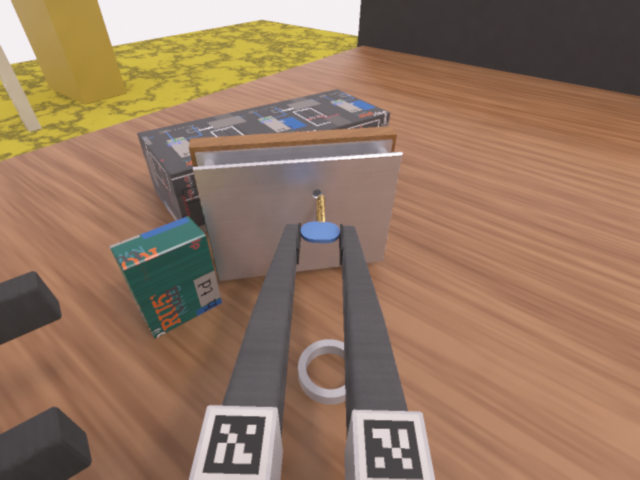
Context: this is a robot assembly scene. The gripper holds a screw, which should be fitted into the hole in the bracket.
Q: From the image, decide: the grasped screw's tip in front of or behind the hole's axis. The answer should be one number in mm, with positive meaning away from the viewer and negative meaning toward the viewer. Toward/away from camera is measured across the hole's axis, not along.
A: 3.0
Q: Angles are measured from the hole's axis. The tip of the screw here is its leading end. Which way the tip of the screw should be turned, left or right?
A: It should be turned to the left.
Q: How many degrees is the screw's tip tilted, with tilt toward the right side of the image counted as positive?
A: 12°
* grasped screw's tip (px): (321, 198)
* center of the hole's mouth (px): (317, 193)
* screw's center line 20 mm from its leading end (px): (320, 224)
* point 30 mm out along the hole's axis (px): (330, 231)
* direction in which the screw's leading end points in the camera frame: [0.02, -0.66, 0.75]
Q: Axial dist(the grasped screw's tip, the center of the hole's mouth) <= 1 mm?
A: yes
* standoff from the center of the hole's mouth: 0.5 mm
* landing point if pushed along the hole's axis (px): (321, 197)
